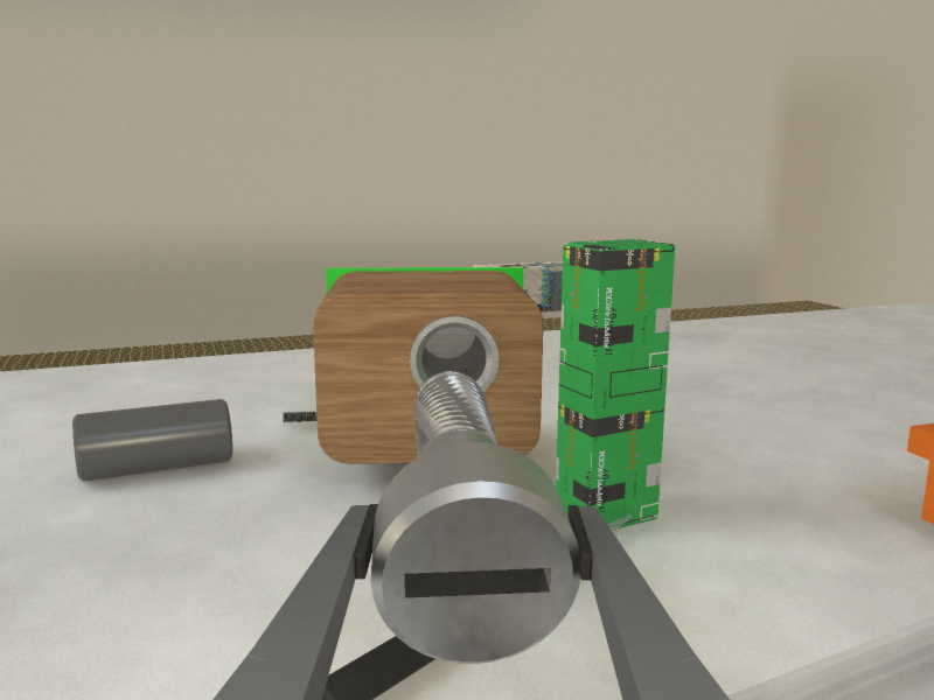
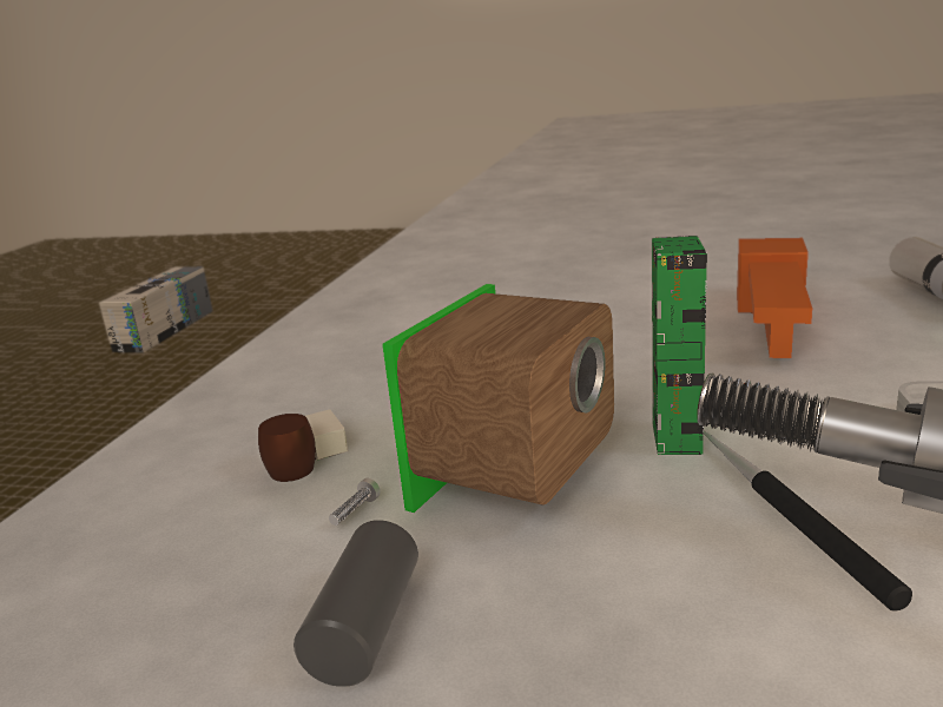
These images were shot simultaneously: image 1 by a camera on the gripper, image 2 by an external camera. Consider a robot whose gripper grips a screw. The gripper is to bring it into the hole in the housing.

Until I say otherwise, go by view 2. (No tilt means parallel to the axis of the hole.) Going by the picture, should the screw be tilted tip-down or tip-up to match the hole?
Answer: tip-down

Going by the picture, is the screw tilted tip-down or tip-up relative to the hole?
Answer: tip-up

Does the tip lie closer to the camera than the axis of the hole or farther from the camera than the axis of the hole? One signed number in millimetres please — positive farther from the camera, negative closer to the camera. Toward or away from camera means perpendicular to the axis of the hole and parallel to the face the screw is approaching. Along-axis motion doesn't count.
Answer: -2.9

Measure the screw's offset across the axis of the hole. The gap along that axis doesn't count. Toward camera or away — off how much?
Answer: 2.9 mm toward the camera.

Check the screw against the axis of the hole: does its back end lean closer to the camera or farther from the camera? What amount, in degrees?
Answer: farther, 2.6°

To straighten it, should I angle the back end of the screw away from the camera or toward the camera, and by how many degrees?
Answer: Toward the camera, 2.6 degrees

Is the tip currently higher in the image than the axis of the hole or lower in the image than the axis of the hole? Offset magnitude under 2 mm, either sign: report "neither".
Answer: lower

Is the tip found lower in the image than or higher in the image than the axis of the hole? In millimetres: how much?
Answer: lower, 2.7 mm
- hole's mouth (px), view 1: (454, 360)
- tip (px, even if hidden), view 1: (450, 403)
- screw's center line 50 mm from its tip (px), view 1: (463, 489)
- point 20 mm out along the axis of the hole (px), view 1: (458, 375)
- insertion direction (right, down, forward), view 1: [-0.08, -0.23, 0.97]
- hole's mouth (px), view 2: (590, 375)
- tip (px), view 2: (704, 398)
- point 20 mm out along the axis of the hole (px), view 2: (640, 382)
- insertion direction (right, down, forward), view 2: [-0.86, -0.12, 0.50]
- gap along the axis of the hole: 44.9 mm
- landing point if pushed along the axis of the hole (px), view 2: (587, 381)
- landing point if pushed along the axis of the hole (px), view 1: (443, 364)

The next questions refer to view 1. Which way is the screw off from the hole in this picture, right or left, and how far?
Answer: Left, 3.8 mm

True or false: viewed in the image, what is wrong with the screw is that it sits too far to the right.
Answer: False
